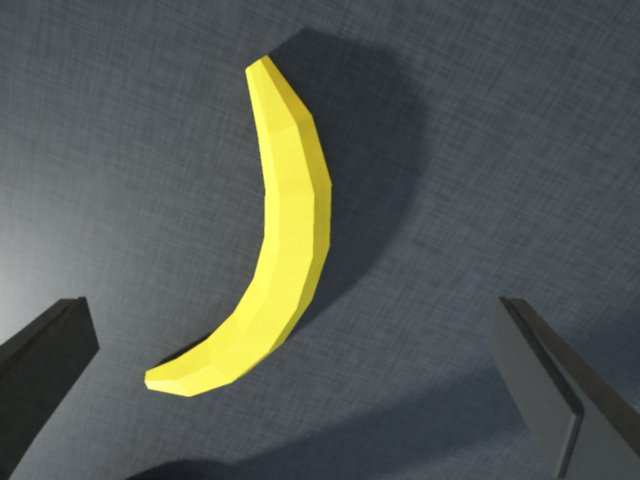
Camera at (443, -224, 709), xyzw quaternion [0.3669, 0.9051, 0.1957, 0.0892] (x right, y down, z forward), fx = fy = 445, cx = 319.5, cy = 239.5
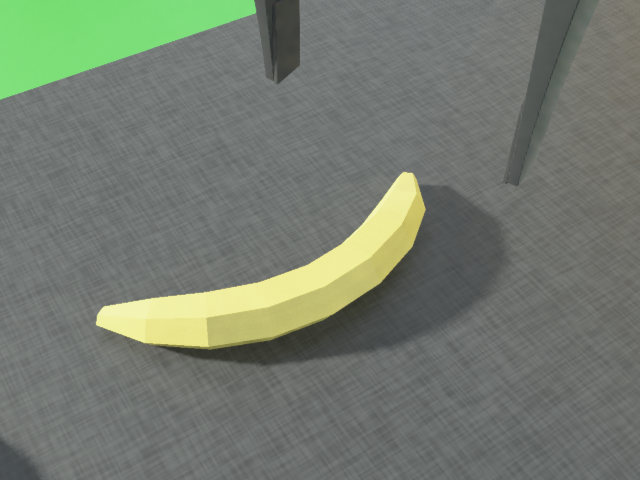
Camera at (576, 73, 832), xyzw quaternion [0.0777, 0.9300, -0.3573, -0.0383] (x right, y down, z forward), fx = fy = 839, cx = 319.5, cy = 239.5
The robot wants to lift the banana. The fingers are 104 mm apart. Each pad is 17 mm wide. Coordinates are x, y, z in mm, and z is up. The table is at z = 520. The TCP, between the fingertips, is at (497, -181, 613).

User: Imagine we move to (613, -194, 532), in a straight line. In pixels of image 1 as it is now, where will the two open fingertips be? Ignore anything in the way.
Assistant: (19, 346) and (227, 346)

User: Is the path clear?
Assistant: No.
